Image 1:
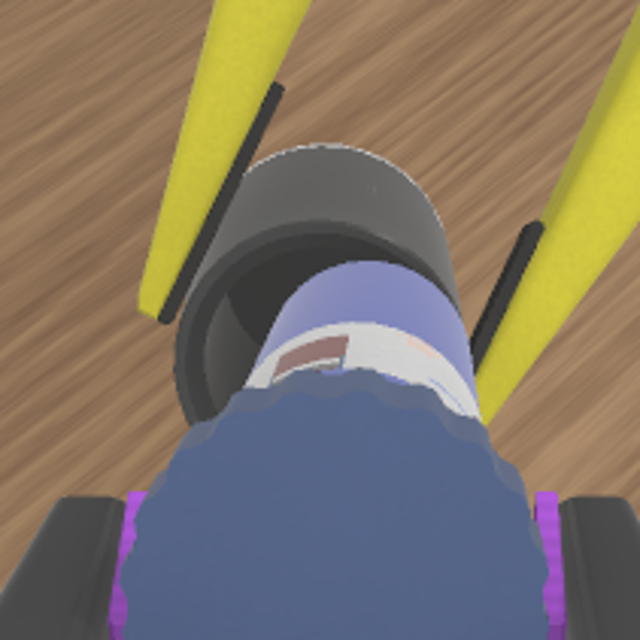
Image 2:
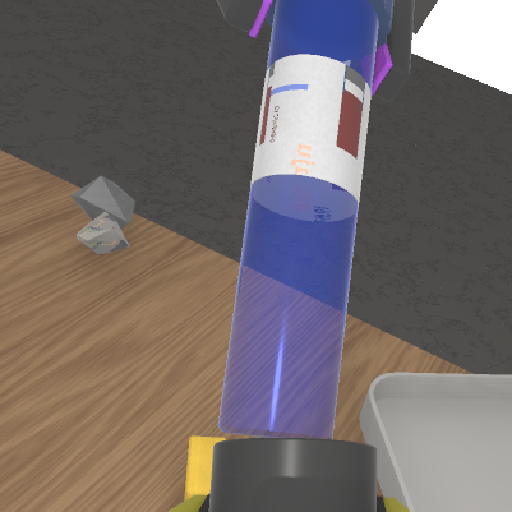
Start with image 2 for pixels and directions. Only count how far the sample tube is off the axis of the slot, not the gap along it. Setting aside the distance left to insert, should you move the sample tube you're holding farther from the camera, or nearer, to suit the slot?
Farther
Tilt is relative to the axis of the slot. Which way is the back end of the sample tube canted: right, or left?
It's canted right.
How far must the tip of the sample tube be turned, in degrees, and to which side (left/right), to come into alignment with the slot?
4 degrees, right
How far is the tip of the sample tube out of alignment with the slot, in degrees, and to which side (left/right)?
4 degrees, left
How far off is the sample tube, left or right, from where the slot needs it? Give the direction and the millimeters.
4.5 mm left
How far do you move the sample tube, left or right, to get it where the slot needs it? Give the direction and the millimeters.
4.5 mm right
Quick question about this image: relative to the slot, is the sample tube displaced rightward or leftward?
It's displaced leftward.
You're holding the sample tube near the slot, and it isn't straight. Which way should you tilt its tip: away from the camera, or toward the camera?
toward
